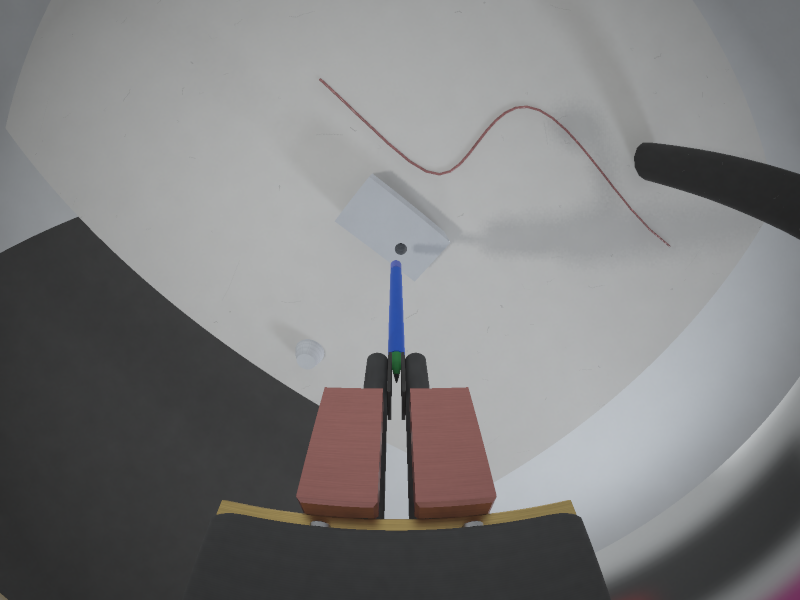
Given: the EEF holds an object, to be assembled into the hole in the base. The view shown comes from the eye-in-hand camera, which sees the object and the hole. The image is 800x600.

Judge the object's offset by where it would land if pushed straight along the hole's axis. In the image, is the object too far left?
Yes

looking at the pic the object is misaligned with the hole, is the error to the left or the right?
to the left

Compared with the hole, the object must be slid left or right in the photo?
Right

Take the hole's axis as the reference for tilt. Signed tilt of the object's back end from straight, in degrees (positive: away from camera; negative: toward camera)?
+3°

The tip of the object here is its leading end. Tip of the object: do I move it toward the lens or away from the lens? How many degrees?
Away from the lens, 3°
